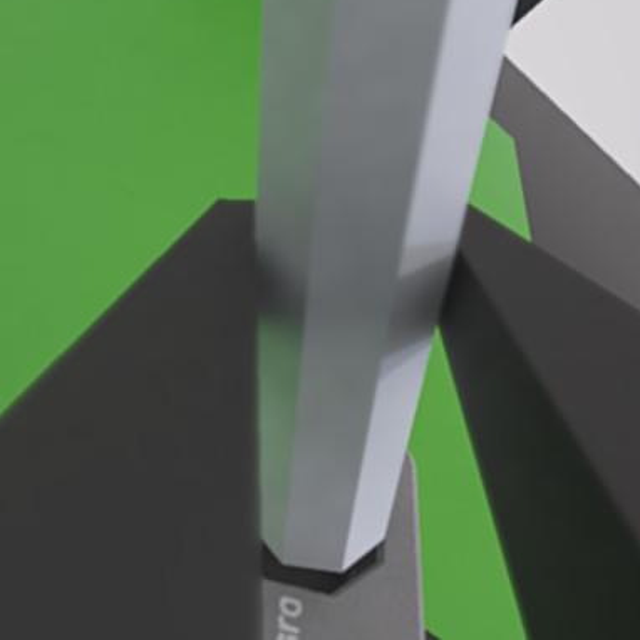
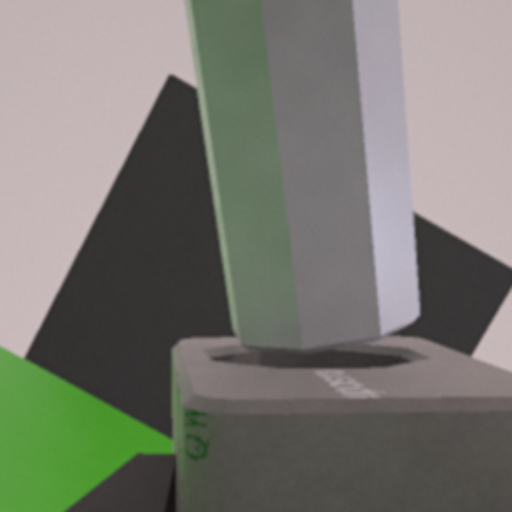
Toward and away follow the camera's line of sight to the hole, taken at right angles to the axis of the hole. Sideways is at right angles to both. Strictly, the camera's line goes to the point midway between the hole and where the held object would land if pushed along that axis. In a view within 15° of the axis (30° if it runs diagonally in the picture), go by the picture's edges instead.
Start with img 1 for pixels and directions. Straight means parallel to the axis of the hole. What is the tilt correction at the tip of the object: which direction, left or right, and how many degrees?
Left, 7.0°
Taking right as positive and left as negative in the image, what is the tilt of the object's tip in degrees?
7.0°
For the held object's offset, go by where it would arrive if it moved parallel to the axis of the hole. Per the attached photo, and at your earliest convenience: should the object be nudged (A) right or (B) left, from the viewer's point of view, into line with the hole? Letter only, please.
B
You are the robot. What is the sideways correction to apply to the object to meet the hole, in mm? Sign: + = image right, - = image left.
-1 mm
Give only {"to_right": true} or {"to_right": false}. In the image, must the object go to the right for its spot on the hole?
{"to_right": false}
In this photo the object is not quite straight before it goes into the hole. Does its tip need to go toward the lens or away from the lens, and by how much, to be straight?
Toward the lens, 9.6°
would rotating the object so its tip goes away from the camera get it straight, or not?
no
